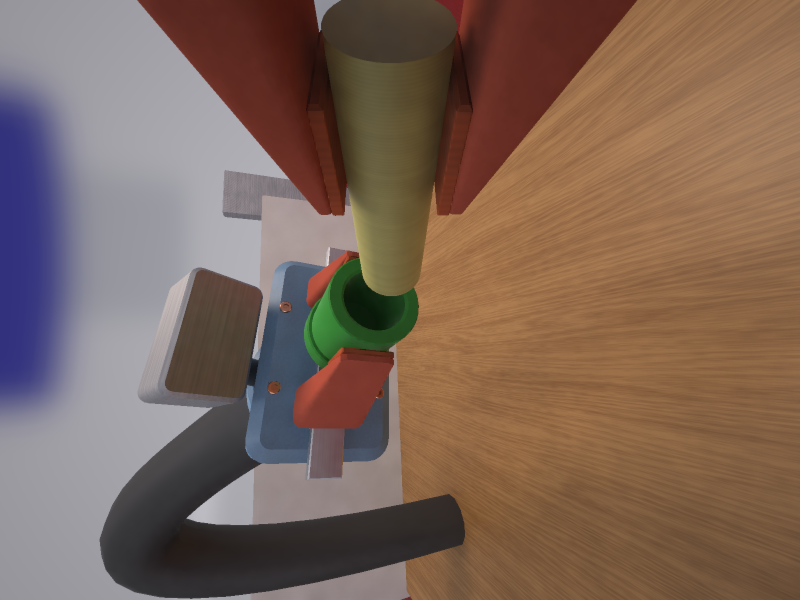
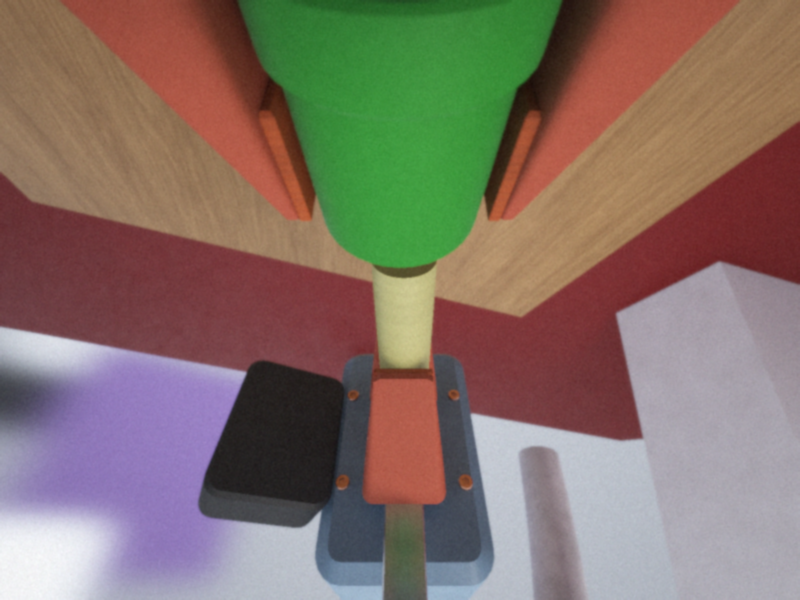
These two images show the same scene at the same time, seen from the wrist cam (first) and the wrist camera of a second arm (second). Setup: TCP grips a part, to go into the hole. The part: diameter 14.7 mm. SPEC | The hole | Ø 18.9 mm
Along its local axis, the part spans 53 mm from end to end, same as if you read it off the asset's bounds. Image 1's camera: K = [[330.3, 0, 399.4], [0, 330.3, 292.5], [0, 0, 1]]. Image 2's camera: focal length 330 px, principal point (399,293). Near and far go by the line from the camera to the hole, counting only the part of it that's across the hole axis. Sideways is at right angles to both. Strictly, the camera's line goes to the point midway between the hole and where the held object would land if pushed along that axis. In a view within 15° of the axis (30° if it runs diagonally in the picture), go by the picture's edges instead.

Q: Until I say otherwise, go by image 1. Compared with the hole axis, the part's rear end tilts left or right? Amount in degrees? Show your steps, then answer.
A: Tip at (391,269)
50 mm back along its center line: (389,51)
If it were straight, that would be at (537,86)
The difference has a component of 131.5 px left
At about 8.37 px/mm, that's 131.5 / 8.37 = 15.7 mm
Its rear end leans asin(15.7 / 50) = 18° that way, so its tip points right
So: 18 deg left
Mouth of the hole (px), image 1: (376,298)
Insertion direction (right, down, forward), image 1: [-0.39, 0.41, 0.83]
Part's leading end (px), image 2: (404,257)
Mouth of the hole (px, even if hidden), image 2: (399,203)
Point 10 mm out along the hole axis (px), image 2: (399,236)
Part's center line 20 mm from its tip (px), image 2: (404,320)
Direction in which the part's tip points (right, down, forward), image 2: [-0.01, -0.76, -0.66]
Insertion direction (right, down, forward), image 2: [0.00, -0.46, -0.89]
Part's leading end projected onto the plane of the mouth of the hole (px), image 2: (405,209)
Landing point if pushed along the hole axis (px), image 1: (371,294)

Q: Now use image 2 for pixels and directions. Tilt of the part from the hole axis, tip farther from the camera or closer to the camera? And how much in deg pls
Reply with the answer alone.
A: 22 deg farther
